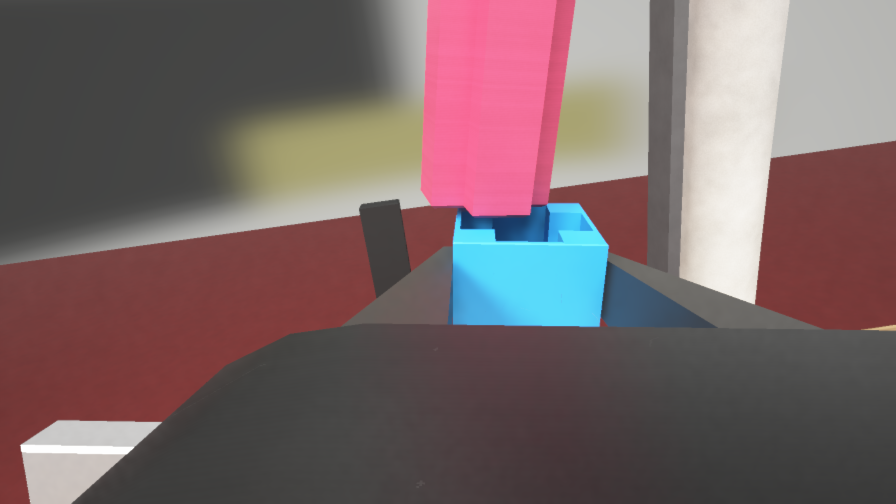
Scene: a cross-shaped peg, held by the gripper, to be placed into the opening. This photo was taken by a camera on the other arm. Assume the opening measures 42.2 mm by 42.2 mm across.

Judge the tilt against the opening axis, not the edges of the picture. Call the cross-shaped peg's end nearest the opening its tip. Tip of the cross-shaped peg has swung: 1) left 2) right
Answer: 1

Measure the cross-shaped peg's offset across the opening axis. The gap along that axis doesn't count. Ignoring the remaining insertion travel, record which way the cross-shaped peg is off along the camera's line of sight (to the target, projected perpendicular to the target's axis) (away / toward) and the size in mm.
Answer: Away, 11 mm

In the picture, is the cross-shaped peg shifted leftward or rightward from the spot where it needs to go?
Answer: It's shifted leftward.

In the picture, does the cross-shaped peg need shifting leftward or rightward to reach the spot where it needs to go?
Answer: It needs shifting rightward.

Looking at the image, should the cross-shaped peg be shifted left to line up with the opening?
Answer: No
